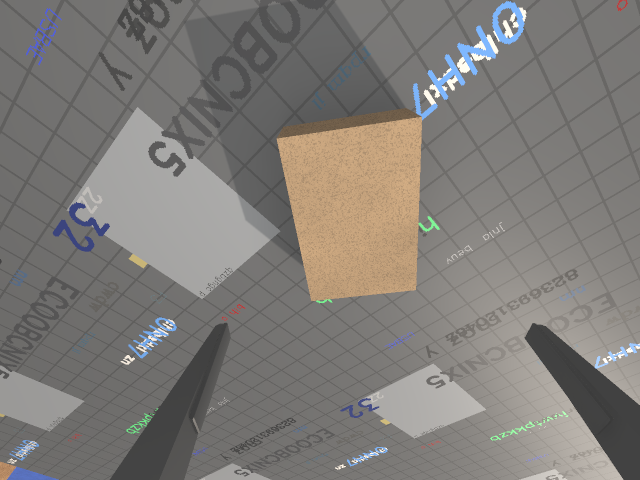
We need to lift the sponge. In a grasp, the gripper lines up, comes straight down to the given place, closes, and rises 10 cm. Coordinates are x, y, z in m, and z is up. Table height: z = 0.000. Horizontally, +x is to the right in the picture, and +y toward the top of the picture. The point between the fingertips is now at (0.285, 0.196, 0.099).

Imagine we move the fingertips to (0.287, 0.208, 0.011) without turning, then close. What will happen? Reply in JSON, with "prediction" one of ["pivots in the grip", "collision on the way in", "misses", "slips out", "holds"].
{"prediction": "holds"}
